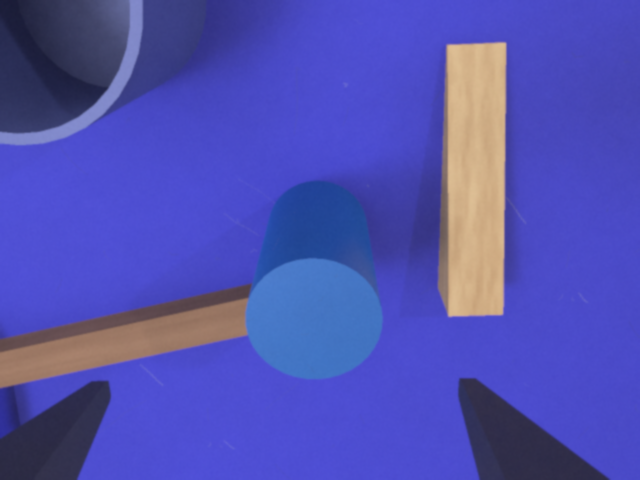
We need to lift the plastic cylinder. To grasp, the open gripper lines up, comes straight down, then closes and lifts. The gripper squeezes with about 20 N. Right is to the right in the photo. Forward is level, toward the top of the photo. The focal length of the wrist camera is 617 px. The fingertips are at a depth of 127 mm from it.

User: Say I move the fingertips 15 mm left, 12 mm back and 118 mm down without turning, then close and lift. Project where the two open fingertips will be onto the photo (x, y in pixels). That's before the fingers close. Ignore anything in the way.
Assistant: (173, 233) and (357, 231)

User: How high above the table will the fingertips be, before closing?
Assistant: 56 mm

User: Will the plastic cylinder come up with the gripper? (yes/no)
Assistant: no

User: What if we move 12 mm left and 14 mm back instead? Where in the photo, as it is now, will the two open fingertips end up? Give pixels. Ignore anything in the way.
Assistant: (64, 440) and (398, 438)

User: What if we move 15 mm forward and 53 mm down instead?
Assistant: (165, 227) and (425, 224)

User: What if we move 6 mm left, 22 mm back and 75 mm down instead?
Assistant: (175, 309) and (391, 307)

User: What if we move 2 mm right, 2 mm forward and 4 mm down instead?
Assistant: (122, 370) and (464, 367)

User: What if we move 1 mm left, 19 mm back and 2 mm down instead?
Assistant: (119, 454) and (444, 453)

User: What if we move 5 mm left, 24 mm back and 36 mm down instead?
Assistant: (146, 381) and (407, 379)
